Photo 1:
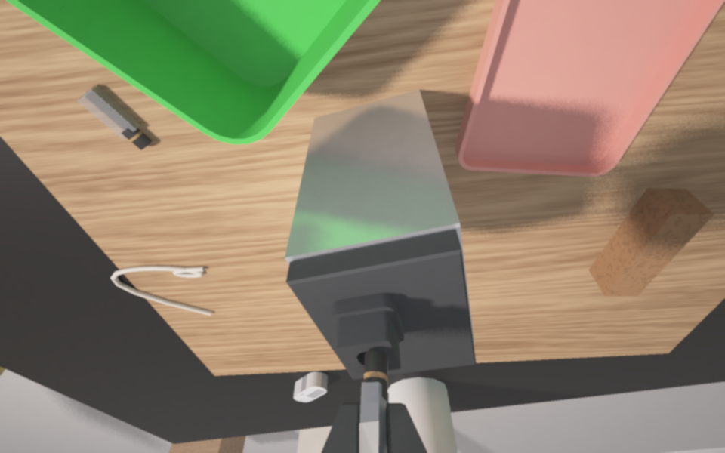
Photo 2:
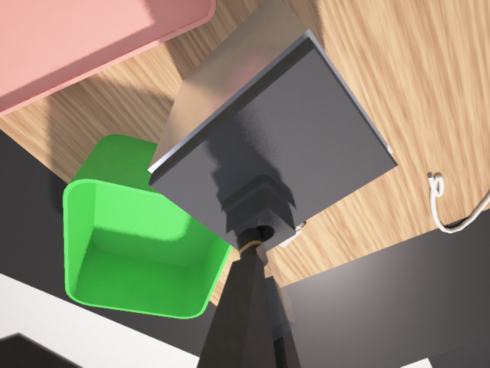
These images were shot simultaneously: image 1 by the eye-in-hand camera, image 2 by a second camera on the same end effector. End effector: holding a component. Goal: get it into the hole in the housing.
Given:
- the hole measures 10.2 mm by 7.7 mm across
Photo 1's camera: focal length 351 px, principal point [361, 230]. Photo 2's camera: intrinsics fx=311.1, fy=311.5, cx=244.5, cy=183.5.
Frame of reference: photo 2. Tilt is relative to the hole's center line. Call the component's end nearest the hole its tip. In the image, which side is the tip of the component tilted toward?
Left
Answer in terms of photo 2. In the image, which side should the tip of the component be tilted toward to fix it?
Right
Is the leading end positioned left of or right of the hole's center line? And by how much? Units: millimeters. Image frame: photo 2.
5 mm left
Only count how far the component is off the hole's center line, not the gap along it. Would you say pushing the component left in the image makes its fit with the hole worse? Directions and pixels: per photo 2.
Yes
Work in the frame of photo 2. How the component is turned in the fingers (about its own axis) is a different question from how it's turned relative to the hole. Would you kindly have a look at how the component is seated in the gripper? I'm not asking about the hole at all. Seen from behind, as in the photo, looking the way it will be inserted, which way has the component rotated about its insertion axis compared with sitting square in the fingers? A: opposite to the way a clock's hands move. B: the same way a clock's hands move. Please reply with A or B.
A
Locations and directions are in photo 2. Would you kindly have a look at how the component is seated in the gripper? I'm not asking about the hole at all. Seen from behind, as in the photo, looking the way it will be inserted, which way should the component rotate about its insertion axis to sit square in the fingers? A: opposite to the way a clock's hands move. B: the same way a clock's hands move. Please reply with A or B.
B
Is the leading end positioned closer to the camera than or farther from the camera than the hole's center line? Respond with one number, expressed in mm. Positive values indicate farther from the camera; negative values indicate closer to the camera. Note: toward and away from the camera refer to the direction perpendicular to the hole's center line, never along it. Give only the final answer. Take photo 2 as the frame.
0
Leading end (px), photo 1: [376, 354]
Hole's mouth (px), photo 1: [369, 359]
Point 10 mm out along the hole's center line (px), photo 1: [370, 390]
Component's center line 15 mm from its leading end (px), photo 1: [375, 407]
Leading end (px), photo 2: [247, 236]
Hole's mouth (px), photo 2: [261, 234]
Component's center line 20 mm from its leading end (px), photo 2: [260, 283]
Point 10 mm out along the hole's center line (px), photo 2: [263, 256]
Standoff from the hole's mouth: 1 mm
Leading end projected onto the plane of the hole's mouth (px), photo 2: [247, 234]
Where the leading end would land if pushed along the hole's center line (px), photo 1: [376, 352]
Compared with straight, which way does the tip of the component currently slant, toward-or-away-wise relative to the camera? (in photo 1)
Toward the camera
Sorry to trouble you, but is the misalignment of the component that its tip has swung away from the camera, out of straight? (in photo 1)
No
